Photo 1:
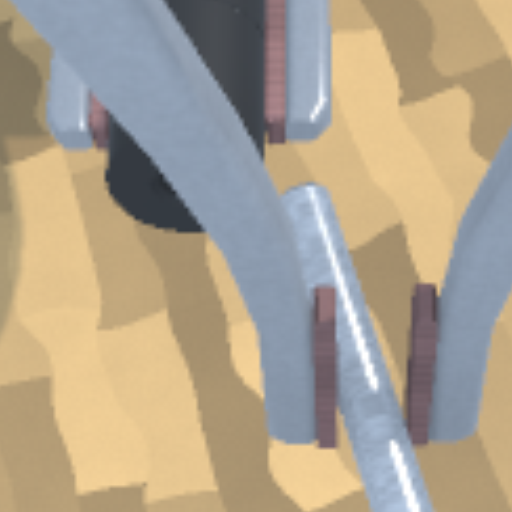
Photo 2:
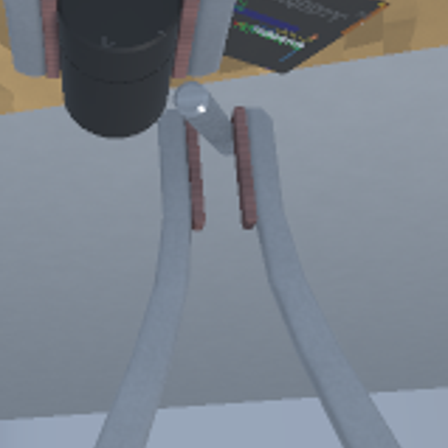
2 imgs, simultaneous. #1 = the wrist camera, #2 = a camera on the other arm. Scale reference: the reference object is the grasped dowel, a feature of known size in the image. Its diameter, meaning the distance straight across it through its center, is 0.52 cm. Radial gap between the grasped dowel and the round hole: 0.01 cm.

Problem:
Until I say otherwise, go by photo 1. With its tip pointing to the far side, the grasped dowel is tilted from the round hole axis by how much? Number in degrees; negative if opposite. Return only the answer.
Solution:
-13
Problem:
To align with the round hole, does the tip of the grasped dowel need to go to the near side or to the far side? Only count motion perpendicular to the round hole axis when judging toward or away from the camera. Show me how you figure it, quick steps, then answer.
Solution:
Photo 1: tip at (299, 193), round hole at (185, 183)
Photo 2: tip at (190, 97), round hole at (115, 91)
Let g be the gap along the axis, d the offset away from photo 1's camera, and s the offset to the right in photo 1
s ≈ 10.6 mm
In photo 1 it looks 0.2 mm out along the axis: 0.78 g + 0.62 d - 0.03 s = 0.2
In photo 2 it looks 0.5 mm out along the axis: 0.47 g - 0.87 d - 0.13 s = 0.5
Solving: g = 1.7 mm, d = -1.3 mm
Answer: Far side
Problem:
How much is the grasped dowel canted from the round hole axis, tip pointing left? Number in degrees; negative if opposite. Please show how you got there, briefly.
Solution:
Tip at (299, 193)
30 mm back along its center line: (398, 499)
If it were straight, that would be at (300, 485)
The difference has a component of 104.7 px right
At about 11.69 px/mm, that's 104.7 / 11.69 = 9.0 mm
Its rear end leans asin(9.0 / 30) = 17° that way, so its tip points left
Answer: 17
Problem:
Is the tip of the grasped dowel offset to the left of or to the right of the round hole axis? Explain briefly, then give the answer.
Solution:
Tip at (299, 193), round hole at (185, 183)
Gap along the axis ≈ 1.7 mm
Pushed straight in, it lands at (299, 178)
Its miss has a component of 114.3 px right
Scale that way ≈ 10.76 px/mm
Offset = 114.3 / 10.76 = 10.6 mm
Answer: Right
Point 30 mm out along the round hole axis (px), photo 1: (173, 471)
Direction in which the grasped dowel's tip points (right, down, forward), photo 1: [-0.29, -0.93, 0.21]
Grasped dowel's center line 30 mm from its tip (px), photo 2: (222, 134)
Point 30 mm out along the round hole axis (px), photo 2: (111, 173)
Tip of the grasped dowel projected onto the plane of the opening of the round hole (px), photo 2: (191, 92)
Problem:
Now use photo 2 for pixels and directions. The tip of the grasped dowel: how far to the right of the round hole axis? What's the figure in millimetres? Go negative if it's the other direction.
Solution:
10.6
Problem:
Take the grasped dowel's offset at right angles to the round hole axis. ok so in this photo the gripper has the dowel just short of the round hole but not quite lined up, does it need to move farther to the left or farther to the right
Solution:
farther to the left
